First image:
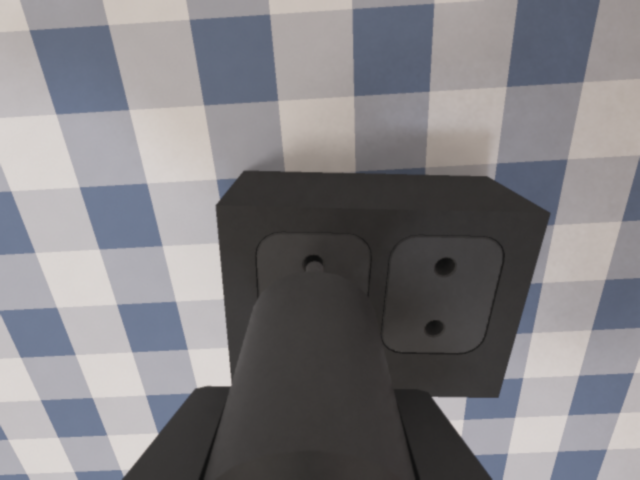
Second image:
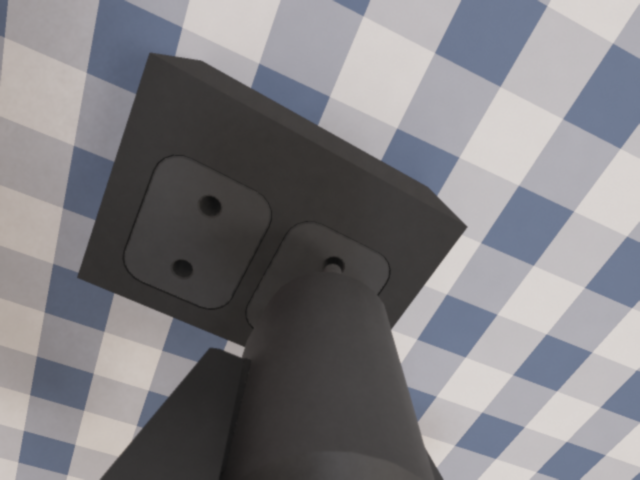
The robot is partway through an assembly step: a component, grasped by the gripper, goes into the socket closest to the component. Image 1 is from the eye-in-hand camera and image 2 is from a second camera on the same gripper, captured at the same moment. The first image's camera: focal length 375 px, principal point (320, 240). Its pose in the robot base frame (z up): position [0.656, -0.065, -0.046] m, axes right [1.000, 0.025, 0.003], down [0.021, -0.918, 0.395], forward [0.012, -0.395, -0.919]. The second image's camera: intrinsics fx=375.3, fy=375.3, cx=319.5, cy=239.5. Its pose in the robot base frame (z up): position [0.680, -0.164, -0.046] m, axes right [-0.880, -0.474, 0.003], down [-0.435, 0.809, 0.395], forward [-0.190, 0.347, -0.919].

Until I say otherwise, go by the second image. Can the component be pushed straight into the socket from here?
Yes. It's lined up and straight, so slide it straight in.
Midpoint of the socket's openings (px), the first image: (312, 296)
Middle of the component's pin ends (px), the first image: (314, 301)
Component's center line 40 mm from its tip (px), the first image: (311, 437)
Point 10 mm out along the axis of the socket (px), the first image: (312, 318)
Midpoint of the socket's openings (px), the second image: (315, 294)
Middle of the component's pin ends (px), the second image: (314, 299)
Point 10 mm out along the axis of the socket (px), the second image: (315, 316)
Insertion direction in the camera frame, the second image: [0.00, -0.40, 0.92]
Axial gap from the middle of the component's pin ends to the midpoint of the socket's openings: 2.5 mm
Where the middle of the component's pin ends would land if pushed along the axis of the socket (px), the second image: (314, 294)
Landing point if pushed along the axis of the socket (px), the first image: (314, 296)
